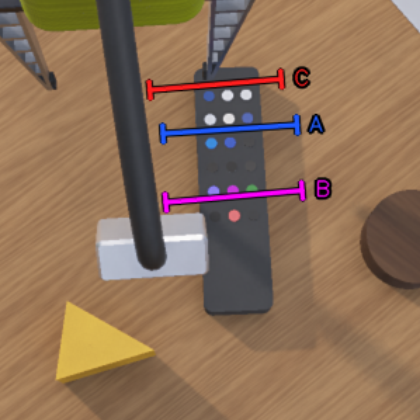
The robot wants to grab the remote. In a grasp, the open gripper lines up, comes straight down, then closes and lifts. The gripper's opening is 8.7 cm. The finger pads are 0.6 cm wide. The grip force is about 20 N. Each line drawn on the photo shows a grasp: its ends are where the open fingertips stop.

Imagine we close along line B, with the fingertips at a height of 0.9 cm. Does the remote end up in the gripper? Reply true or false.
true
